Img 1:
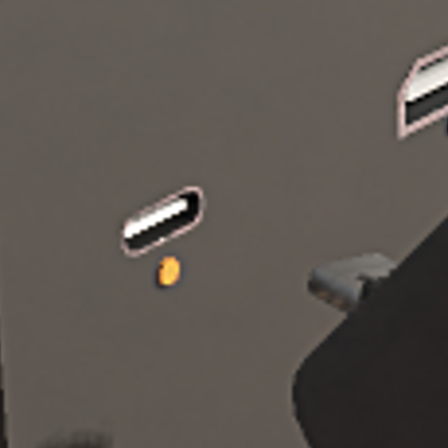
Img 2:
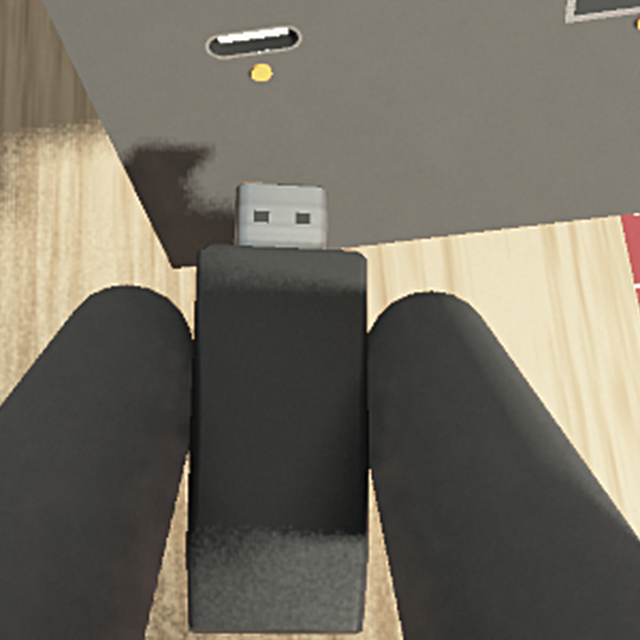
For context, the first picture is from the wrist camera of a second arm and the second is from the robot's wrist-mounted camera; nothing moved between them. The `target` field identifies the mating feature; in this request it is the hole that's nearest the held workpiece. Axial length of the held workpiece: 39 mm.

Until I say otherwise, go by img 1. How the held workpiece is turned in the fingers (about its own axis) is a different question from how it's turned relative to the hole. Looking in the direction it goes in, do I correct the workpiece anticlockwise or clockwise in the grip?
anticlockwise

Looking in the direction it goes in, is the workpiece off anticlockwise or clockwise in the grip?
clockwise

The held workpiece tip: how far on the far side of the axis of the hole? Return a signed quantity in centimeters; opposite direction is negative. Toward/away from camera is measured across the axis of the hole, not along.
+0.2

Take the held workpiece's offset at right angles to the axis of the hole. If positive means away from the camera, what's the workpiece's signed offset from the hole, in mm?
+2 mm

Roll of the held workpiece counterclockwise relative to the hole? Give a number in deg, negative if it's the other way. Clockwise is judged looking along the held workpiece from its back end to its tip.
-13

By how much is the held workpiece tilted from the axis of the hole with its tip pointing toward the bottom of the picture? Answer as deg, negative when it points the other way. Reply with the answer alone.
-10

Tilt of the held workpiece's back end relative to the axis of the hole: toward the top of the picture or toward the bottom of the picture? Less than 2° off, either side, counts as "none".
Down
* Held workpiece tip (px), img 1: (344, 272)
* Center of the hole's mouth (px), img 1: (163, 220)
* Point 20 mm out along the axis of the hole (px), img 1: (369, 284)
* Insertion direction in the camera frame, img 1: [-0.79, -0.15, 0.59]
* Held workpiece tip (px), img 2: (282, 188)
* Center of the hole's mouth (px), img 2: (253, 42)
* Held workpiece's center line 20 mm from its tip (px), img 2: (278, 405)
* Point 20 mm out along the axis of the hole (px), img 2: (263, 222)
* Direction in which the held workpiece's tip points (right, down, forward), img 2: [0.01, -0.97, 0.25]
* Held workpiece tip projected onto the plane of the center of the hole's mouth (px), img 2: (273, 45)
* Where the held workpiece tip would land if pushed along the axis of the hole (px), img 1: (179, 222)
